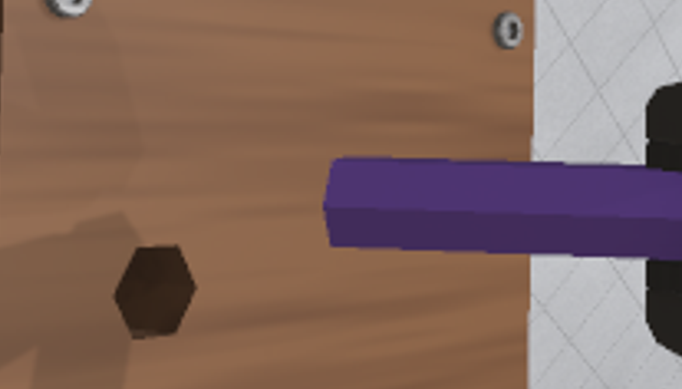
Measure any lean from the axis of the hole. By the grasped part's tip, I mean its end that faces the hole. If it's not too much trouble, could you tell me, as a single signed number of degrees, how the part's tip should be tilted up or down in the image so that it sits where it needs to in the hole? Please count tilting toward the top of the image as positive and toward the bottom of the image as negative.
+2.7°
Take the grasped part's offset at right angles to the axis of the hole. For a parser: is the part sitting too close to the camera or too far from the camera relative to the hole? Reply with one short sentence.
It is too far from the camera.
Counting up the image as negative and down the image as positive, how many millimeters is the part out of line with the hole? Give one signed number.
-8.7 mm
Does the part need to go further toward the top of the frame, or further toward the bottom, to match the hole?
Further toward the bottom
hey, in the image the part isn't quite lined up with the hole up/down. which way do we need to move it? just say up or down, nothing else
down
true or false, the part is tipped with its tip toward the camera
true
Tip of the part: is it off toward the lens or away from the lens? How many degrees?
Toward the lens, 26.1°
